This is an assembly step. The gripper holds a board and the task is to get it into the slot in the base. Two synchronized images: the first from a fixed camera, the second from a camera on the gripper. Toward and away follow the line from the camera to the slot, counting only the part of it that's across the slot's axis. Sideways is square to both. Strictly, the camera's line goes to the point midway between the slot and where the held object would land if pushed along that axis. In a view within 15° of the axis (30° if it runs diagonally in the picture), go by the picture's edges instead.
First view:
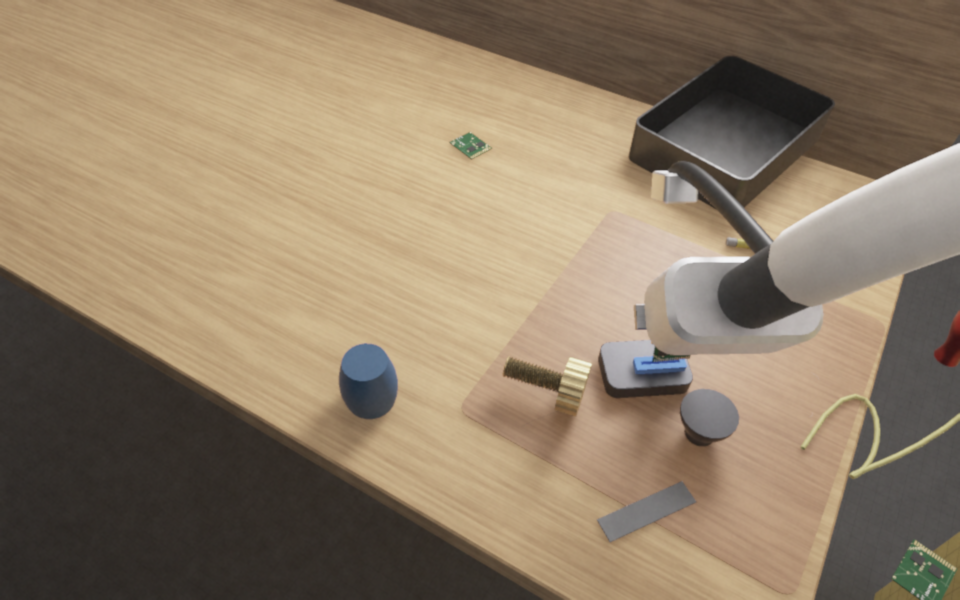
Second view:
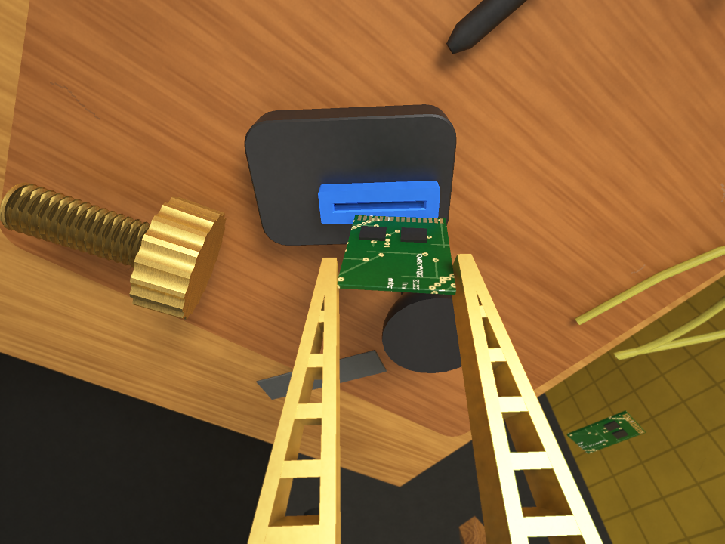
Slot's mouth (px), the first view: [660, 362]
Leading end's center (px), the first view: [670, 359]
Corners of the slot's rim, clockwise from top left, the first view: [641, 361], [678, 359], [679, 362], [641, 364]
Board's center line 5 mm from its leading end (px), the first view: [671, 356]
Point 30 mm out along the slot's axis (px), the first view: [667, 341]
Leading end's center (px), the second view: [399, 218]
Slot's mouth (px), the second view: [379, 206]
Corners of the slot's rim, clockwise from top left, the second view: [333, 204], [424, 201], [424, 208], [334, 211]
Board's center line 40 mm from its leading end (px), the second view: [395, 283]
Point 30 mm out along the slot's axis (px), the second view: [381, 248]
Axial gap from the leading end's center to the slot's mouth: 6 mm
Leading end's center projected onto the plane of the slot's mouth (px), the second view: [398, 211]
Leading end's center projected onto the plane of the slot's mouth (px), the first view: [669, 363]

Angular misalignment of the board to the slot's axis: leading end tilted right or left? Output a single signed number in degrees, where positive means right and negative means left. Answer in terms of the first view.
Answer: 5

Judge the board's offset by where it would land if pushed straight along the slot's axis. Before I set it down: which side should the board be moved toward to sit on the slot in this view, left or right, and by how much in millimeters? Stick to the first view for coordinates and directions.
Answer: Left, 8 millimeters

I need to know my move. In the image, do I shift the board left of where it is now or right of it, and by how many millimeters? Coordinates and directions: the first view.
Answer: Left of it, 8 mm

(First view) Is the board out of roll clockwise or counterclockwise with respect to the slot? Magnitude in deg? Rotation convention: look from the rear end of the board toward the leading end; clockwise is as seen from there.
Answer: Clockwise, 1°

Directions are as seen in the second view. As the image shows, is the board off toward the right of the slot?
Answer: Yes

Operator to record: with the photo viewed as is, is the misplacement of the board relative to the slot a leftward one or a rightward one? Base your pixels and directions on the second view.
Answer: Rightward
